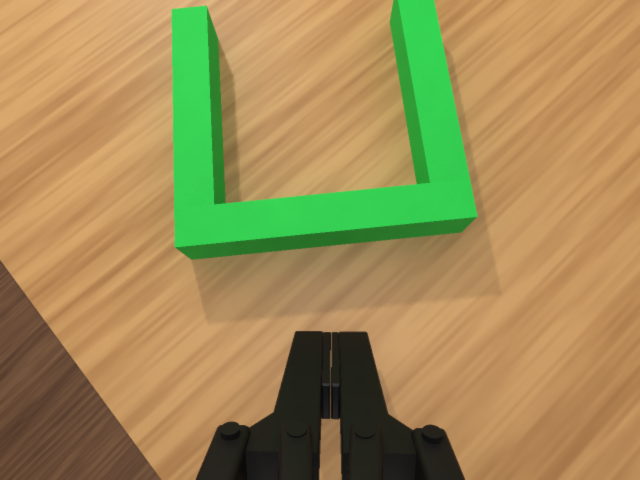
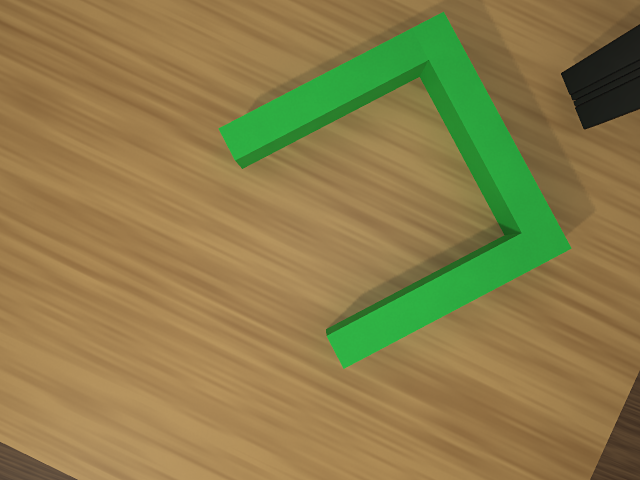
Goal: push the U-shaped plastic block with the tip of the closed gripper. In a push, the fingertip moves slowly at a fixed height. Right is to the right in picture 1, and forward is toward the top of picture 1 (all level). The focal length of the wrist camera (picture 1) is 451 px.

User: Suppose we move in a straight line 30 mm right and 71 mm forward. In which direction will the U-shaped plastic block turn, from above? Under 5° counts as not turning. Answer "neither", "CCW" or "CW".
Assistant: CCW
